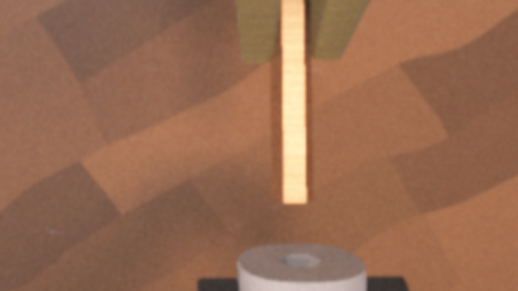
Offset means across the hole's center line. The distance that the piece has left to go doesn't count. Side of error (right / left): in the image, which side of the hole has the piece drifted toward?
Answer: Left
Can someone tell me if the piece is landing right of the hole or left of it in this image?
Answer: It's landing left of it.
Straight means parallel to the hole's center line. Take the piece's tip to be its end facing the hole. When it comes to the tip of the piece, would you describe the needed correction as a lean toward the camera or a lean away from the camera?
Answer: Away
